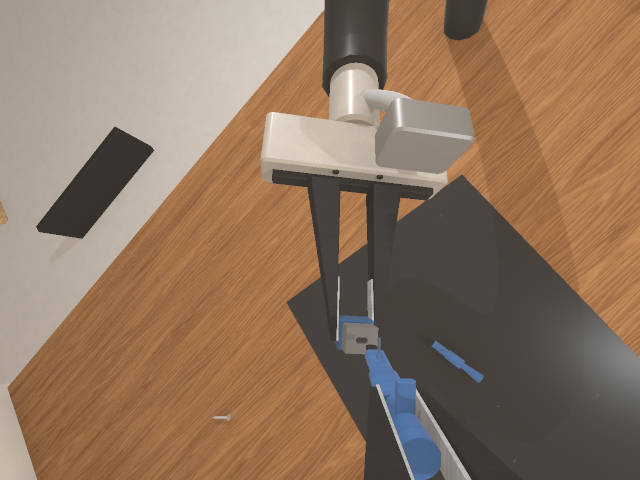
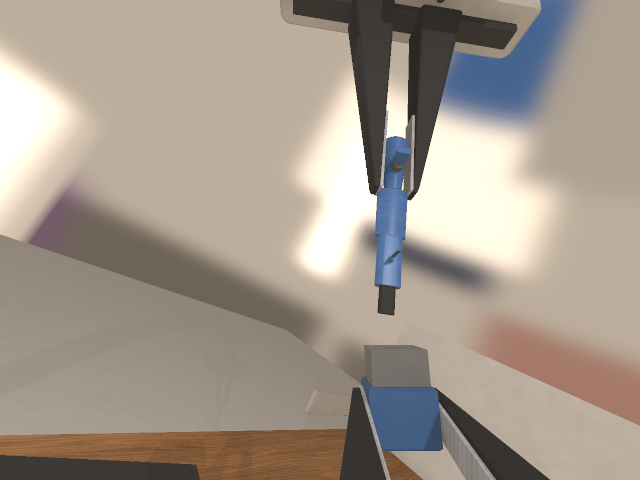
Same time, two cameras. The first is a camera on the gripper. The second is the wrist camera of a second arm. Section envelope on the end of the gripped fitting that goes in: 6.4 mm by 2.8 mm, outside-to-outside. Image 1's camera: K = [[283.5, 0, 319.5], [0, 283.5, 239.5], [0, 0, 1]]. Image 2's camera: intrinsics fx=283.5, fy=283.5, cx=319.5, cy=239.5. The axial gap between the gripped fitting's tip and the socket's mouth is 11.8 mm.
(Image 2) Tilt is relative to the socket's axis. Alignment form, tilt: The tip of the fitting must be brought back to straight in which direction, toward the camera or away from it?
The tip must be brought back 8° away from the camera.

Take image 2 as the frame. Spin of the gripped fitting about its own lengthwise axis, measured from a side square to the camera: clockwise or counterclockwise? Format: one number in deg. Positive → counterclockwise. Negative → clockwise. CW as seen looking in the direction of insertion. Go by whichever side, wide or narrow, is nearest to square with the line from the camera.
16

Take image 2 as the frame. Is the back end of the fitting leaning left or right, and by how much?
Right, 6°

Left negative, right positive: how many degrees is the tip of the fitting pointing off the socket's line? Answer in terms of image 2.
-6°

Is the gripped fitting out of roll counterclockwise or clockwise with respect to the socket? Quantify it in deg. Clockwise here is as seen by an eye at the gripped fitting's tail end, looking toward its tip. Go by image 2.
Counterclockwise, 4 degrees
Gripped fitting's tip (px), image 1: (371,347)
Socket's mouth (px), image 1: (361,340)
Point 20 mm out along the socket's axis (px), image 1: (372,350)
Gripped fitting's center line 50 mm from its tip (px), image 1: (393,398)
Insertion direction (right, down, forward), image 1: [-0.13, 0.08, 0.99]
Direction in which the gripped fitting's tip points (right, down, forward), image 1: [0.02, -0.01, 1.00]
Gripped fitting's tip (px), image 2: (385,314)
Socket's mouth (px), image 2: (393,347)
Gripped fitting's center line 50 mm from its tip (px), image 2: (392,197)
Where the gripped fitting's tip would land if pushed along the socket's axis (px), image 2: (387,347)
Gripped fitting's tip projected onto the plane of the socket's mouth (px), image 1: (365,341)

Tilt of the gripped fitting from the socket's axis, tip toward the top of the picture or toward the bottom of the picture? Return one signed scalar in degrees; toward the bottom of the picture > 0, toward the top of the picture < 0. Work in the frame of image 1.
-5

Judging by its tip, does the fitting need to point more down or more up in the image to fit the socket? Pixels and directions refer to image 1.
down
